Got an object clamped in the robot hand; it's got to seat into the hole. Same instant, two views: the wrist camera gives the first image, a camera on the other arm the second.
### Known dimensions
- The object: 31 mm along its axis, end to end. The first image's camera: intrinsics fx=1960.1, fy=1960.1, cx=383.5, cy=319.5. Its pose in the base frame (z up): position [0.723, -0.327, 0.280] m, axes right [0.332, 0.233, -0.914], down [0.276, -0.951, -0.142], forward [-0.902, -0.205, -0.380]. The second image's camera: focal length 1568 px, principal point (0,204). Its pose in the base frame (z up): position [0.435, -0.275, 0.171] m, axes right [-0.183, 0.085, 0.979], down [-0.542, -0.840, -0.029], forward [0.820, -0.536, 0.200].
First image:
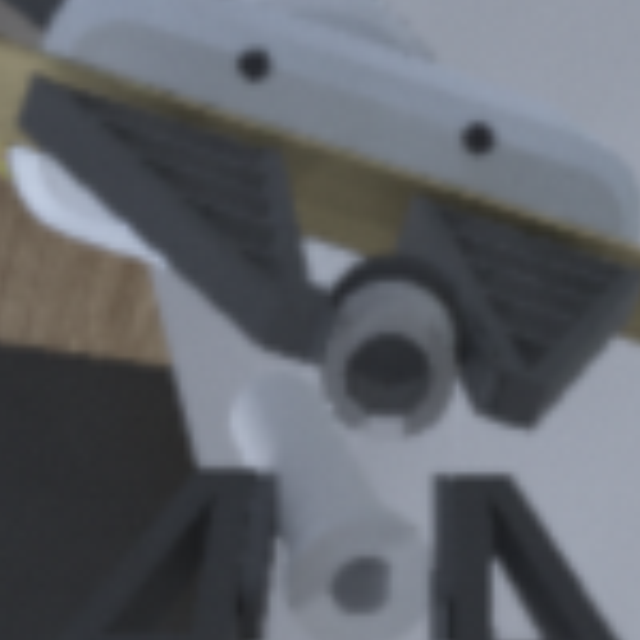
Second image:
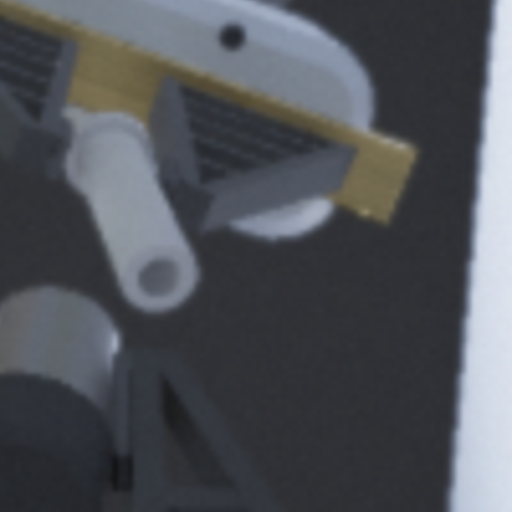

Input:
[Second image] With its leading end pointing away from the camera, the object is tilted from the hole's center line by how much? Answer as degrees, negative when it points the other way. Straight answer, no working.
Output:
-6
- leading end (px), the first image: (277,416)
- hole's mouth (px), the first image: (388,376)
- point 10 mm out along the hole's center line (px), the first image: (386,401)
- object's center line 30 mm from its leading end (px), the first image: (359,577)
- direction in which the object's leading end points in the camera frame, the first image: [-0.25, -0.35, 0.90]
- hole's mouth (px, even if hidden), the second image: (54,341)
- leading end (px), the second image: (159,277)
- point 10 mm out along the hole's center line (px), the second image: (69,285)
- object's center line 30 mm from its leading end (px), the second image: (108,157)
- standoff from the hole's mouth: 17.0 mm
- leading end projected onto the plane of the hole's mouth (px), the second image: (142,372)
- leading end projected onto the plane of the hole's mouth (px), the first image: (291,371)
